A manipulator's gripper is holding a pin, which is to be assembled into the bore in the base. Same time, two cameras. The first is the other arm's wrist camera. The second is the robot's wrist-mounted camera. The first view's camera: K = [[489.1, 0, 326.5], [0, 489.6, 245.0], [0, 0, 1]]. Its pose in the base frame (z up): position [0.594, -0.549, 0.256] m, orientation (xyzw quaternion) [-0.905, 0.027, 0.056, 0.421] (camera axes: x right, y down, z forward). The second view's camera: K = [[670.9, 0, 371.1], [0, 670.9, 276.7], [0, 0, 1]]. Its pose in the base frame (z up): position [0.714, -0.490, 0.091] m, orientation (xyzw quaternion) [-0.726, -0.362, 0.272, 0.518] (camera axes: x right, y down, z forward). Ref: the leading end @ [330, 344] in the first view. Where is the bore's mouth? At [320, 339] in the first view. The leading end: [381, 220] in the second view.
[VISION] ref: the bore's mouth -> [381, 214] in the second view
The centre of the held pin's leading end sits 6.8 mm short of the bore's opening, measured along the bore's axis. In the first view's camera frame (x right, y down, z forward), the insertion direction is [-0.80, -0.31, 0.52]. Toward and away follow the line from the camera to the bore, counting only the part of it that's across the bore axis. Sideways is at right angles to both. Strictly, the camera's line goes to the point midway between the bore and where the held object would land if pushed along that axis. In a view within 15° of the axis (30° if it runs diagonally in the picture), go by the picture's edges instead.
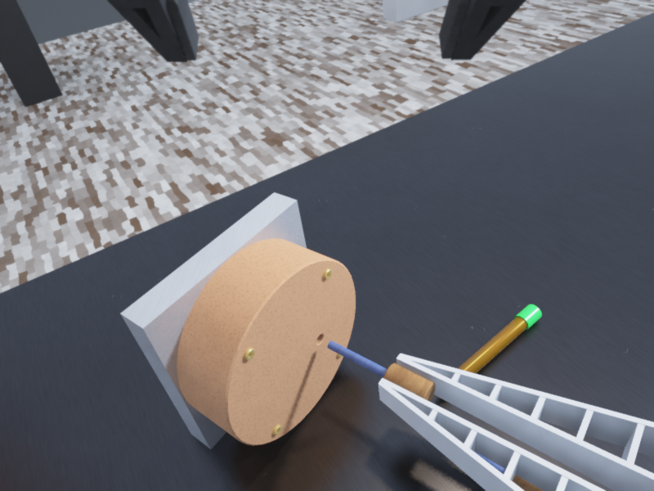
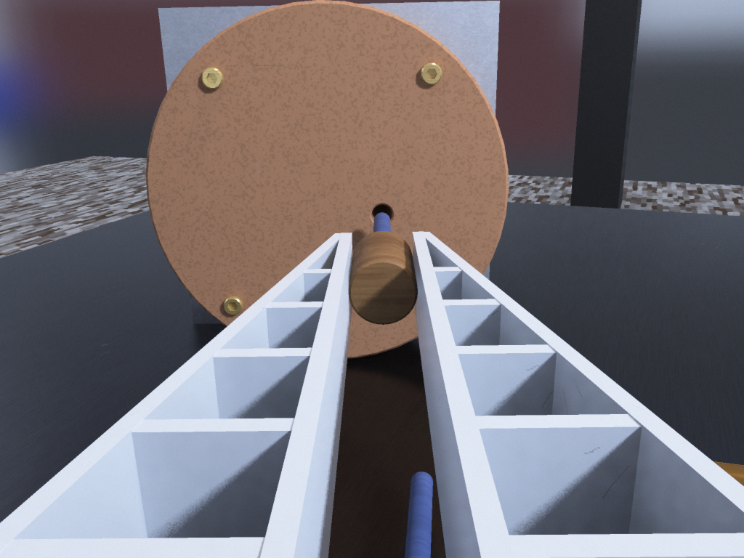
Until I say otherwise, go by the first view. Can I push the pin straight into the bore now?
Yes. It's lined up and straight, so push it straight in.

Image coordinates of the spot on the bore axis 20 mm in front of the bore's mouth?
[350, 355]

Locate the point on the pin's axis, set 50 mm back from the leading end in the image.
[412, 387]

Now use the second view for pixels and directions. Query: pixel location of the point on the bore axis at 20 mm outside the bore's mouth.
[382, 232]

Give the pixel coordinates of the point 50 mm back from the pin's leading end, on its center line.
[382, 278]

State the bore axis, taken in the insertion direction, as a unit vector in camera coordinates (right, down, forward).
[0.01, -0.32, 0.95]

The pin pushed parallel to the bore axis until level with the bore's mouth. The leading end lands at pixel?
[381, 214]

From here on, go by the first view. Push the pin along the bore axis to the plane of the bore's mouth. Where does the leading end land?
[320, 339]

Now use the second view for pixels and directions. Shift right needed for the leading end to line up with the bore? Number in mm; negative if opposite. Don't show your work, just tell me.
0.0
